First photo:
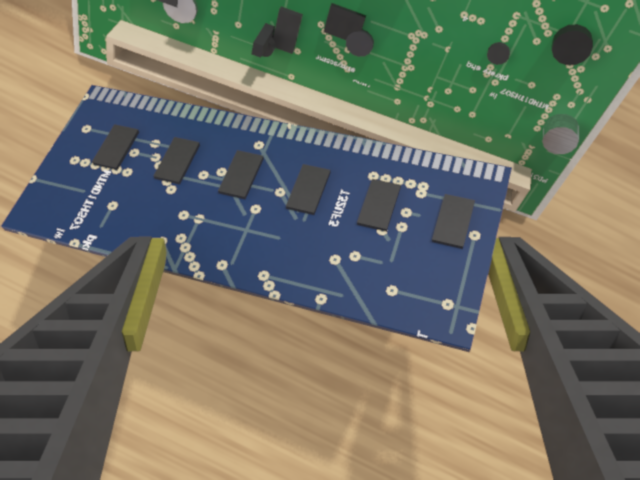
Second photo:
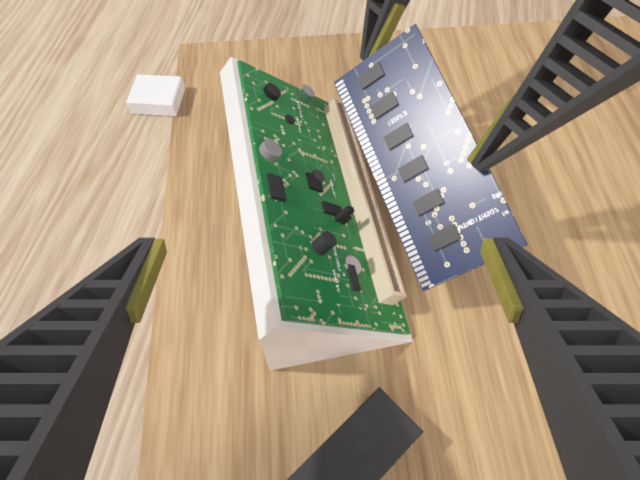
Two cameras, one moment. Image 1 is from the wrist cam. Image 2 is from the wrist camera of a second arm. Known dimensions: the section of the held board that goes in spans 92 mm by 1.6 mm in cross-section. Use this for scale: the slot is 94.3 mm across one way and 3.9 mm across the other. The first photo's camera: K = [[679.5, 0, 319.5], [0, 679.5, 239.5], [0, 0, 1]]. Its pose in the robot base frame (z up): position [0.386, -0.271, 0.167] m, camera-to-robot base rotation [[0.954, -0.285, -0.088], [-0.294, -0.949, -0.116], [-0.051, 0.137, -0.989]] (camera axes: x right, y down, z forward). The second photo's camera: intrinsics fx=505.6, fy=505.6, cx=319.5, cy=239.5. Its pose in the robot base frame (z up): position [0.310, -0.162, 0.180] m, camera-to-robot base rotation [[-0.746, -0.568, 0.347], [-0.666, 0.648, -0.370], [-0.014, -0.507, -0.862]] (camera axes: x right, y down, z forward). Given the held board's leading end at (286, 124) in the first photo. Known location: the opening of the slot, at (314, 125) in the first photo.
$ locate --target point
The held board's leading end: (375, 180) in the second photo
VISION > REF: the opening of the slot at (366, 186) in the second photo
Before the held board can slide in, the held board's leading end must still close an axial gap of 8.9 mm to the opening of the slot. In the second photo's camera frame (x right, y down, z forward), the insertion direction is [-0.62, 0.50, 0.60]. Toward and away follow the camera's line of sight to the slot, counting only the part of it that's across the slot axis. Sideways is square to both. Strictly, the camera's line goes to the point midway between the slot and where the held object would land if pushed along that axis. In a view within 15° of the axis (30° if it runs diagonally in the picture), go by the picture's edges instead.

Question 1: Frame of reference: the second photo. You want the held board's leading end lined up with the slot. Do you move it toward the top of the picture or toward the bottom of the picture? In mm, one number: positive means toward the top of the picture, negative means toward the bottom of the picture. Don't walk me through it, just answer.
0.4
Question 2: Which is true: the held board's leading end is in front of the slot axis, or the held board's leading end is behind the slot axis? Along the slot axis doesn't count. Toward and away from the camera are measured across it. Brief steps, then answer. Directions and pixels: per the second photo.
The second photo: leading end at (375, 180), slot at (366, 186)
The first photo: leading end at (286, 124), slot at (314, 125)
Let g be the gap along the axis, d the offset away from the second photo's camera, and s the offset downward in the second photo
s ≈ 0.4 mm
In the second photo it looks 4.4 mm out along the axis: 0.87 g + 0.49 d = 4.4
In the first photo it looks -5.3 mm across the axis (right is positive): 0.72 d - 0.69 s = -5.3
Solving: g = 9.0 mm, d = -7.0 mm
Answer: in front
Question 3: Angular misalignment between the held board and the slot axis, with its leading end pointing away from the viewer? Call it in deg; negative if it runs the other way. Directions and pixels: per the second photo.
-10
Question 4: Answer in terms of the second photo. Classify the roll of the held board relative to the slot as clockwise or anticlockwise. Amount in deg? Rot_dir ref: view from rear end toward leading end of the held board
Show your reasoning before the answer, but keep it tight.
Across its leading end, its midline runs from (336, 87) to (420, 285)
Matched to the slot, that would run from (350, 99) to (407, 281)
So it's rolled about 15° anticlockwise
Answer: anticlockwise, 15°
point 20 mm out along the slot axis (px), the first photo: (288, 184)
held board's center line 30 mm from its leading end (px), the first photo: (233, 245)
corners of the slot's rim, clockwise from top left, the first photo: (114, 45), (518, 192), (510, 203), (114, 60)
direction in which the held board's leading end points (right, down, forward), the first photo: [0.31, -0.83, 0.47]
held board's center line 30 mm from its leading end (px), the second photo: (446, 138)
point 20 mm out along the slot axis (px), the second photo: (401, 156)
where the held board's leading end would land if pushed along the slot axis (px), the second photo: (360, 193)
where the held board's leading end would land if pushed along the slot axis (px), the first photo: (298, 100)
